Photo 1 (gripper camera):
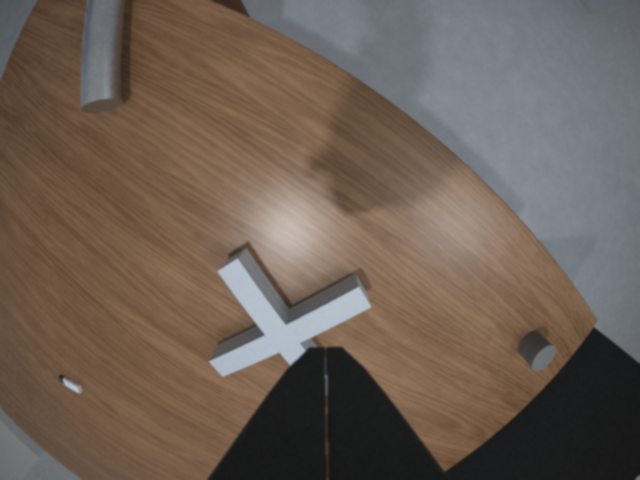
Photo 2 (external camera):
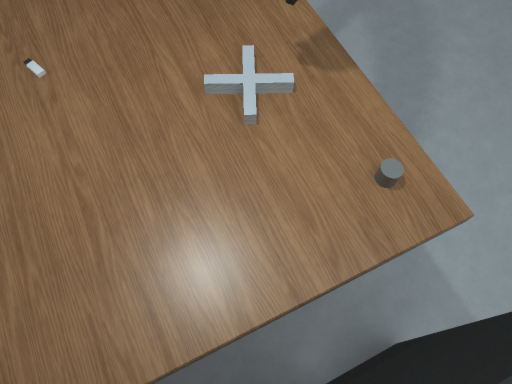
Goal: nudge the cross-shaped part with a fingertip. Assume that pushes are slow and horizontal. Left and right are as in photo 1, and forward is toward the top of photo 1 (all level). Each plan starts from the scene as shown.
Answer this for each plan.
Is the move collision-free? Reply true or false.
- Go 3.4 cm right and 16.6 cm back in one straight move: true
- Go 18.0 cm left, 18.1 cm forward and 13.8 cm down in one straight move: false
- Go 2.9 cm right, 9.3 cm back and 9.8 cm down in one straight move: true
